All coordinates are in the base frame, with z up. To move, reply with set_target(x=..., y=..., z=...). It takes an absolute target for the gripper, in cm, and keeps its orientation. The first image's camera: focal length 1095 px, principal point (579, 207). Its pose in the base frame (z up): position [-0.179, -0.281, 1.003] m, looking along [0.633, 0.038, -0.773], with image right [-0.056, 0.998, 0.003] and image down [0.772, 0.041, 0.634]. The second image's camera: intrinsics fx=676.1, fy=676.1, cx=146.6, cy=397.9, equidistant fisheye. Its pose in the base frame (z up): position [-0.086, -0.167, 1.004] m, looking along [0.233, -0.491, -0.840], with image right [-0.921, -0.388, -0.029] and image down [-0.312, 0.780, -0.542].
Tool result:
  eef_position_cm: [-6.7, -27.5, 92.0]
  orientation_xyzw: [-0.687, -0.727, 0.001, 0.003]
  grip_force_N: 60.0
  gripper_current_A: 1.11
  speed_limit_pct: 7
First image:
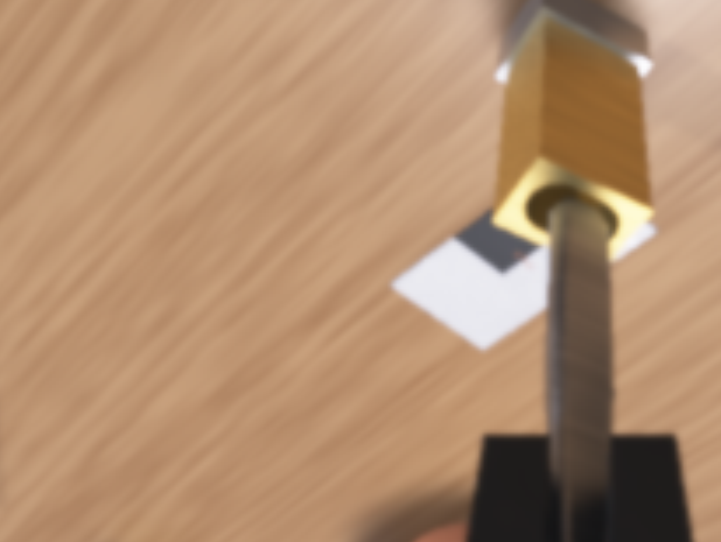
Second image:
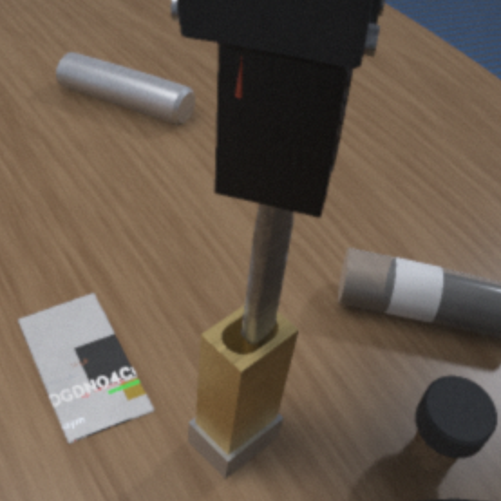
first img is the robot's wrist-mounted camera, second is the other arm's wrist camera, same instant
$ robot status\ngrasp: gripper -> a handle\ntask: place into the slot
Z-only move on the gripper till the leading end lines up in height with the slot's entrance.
set_target(x=-6.7, y=-27.5, z=92.0)
